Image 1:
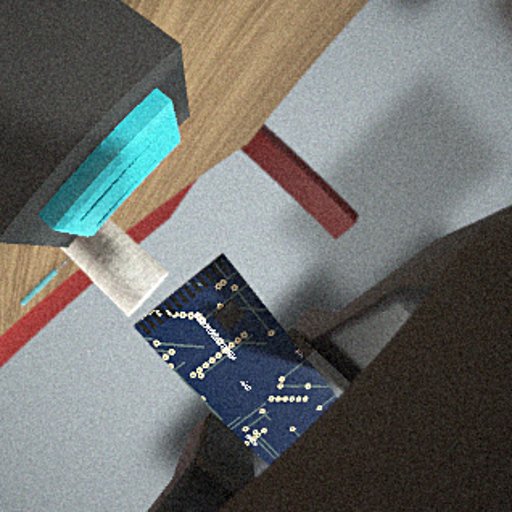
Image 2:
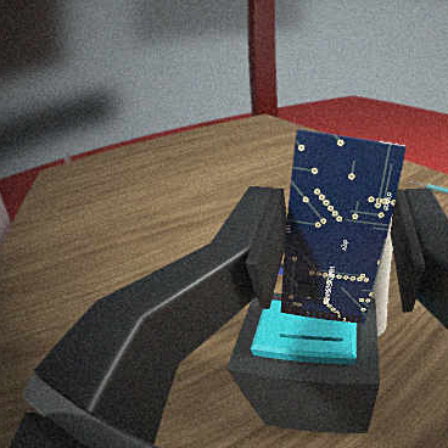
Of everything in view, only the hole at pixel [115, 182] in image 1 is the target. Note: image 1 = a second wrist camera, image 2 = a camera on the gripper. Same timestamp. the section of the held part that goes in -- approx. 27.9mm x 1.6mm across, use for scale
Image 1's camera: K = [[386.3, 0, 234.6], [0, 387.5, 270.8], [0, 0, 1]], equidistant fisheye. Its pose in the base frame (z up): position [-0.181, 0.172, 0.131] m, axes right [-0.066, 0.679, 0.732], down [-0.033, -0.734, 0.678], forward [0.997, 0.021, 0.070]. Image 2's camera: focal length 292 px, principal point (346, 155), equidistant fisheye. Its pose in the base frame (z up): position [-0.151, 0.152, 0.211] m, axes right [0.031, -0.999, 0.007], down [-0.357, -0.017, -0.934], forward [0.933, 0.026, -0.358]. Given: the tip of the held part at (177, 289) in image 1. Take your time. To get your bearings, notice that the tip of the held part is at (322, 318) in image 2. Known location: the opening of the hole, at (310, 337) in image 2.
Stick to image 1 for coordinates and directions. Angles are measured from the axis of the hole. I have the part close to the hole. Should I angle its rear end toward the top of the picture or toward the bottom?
Top
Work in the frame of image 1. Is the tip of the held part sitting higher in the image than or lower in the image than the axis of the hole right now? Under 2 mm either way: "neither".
lower
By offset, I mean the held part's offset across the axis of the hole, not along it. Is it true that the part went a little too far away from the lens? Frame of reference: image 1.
No
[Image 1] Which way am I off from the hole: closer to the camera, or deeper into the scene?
Closer to the camera.
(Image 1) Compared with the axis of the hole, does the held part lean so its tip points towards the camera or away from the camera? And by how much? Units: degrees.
towards, 9.2 degrees
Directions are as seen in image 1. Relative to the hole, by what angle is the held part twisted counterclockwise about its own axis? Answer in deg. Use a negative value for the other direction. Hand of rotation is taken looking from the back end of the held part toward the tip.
1.2
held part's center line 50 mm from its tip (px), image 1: (294, 423)
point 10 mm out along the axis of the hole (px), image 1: (140, 206)
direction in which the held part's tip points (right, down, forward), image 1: [-0.61, -0.76, -0.21]
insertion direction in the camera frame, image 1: [-0.73, -0.68, -0.07]
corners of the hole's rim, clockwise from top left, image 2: (279, 332), (342, 337), (342, 341), (278, 336)
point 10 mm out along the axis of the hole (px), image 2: (308, 325)
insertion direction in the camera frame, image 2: [-0.01, 0.93, 0.36]
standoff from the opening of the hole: 33.2 mm
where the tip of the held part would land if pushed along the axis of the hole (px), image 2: (326, 363)
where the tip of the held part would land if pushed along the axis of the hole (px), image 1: (80, 197)
